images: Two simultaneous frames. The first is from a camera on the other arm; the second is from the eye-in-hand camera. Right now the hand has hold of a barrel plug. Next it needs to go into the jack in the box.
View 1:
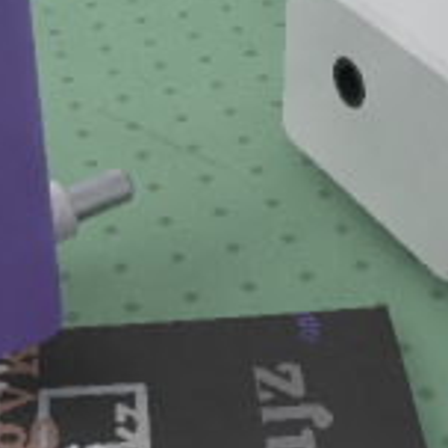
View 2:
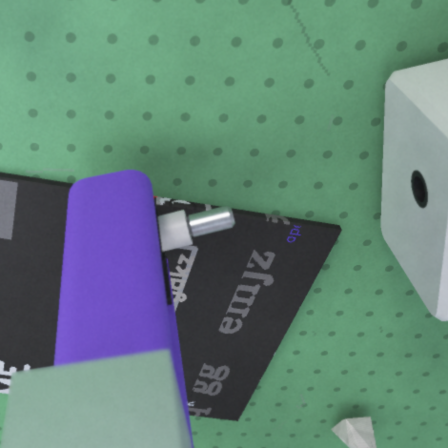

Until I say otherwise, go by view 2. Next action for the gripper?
Tilt the barrel plug's rear end 3° up in the image and 2° closer to the camera, pivoting on its tip. Shift the barrel plug 2.6 mm down in the image and 3.2 mm closer to the camera. Then guide it straight in.
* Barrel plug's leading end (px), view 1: [127, 182]
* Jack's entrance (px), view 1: [348, 82]
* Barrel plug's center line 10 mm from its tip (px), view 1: [69, 206]
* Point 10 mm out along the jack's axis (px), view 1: [298, 100]
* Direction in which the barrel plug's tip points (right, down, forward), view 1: [0.86, -0.35, 0.38]
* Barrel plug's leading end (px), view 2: [233, 215]
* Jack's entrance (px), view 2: [419, 189]
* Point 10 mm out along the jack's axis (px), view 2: [372, 198]
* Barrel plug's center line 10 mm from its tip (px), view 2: [192, 225]
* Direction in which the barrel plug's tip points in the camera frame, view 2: [0.95, -0.24, -0.21]
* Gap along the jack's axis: 40.6 mm
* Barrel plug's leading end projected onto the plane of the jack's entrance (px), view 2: [411, 179]
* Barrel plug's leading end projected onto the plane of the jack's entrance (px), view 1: [347, 103]
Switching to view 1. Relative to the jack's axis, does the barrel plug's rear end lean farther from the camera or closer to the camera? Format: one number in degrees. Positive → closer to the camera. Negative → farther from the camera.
+2
